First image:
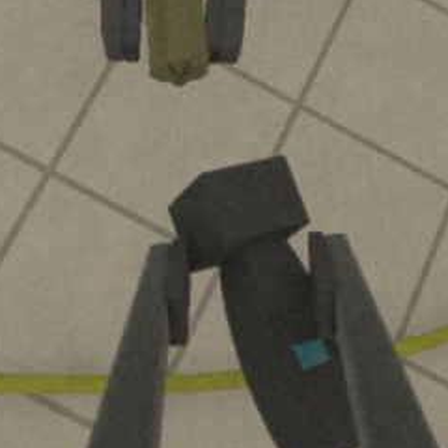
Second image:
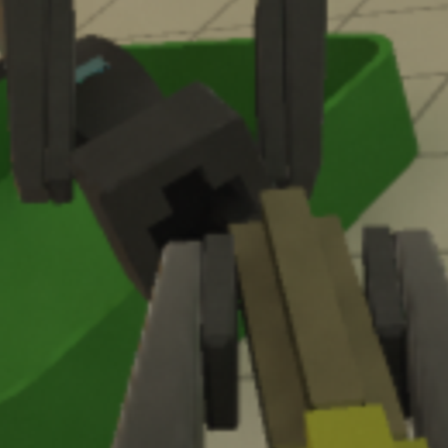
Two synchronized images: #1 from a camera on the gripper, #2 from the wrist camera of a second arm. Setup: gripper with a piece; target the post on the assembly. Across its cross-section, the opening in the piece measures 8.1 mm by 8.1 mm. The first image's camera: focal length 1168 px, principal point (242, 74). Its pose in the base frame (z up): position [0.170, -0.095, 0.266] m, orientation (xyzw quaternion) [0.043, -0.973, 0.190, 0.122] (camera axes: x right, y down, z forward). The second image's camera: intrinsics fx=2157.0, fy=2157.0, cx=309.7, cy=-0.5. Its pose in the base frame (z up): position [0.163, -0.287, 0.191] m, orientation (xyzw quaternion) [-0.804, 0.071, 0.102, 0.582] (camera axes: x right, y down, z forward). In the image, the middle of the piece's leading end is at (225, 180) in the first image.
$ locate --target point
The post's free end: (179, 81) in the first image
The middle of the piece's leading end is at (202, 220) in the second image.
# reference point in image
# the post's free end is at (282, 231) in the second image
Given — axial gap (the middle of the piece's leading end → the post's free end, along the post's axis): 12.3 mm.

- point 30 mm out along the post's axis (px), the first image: (195, 320)
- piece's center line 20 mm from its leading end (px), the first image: (280, 332)
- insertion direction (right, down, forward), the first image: [-0.08, -0.93, 0.35]
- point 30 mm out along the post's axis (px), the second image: (246, 90)
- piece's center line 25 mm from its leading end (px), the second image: (107, 120)
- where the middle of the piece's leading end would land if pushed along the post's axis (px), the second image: (214, 288)
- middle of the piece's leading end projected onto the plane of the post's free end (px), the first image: (217, 89)

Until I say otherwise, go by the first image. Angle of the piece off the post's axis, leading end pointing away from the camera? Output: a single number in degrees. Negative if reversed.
-1.2

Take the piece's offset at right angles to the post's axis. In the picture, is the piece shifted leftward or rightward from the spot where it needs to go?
It's shifted rightward.

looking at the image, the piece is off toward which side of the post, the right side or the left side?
the right side

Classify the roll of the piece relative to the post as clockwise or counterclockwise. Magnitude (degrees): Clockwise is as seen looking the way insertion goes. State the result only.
21.0 degrees clockwise

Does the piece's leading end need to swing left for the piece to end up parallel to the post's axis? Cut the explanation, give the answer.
no

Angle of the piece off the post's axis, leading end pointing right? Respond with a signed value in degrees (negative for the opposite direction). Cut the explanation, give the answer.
-15.2

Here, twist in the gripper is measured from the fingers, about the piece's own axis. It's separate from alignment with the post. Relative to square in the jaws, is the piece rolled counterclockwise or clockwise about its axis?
clockwise

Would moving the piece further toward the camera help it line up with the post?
Yes

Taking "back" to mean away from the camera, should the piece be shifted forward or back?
forward
